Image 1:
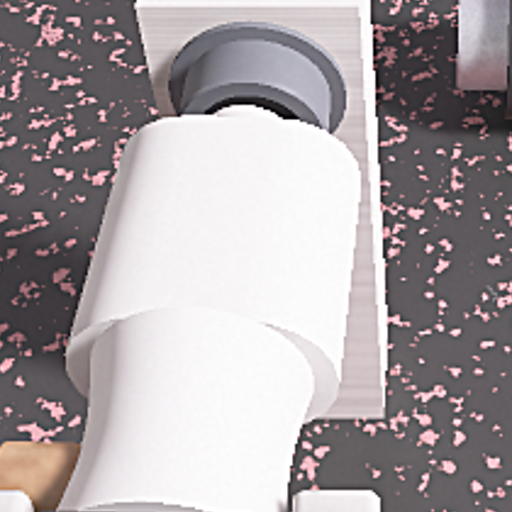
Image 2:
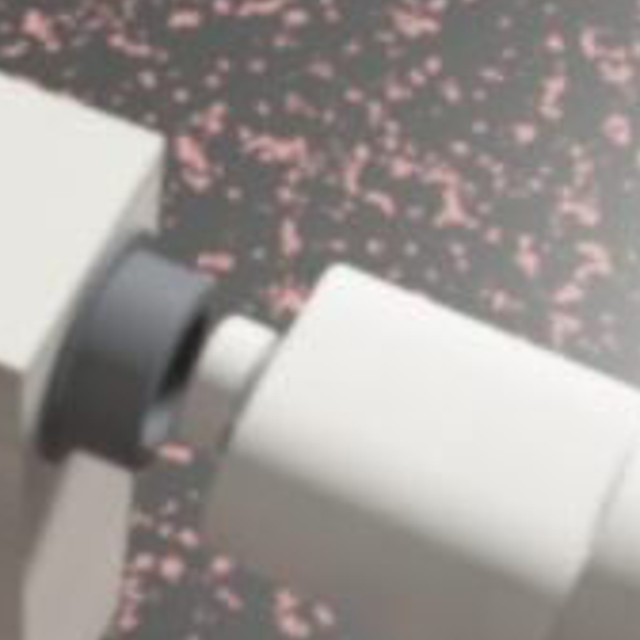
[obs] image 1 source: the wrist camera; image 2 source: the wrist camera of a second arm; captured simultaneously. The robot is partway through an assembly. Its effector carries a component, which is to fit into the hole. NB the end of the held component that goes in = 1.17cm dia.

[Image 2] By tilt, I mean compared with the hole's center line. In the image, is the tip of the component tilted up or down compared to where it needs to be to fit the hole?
up
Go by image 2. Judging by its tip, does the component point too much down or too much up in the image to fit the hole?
up
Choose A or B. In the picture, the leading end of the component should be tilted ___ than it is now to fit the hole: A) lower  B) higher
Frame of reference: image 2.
A
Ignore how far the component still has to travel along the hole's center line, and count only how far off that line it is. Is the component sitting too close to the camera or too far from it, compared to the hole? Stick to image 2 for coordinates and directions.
Too close
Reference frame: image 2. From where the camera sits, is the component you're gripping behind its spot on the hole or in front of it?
In front
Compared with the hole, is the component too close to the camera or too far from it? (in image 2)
Too close
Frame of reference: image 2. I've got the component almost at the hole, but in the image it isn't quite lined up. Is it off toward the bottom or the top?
top
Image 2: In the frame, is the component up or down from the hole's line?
It's up from the line in the frame.
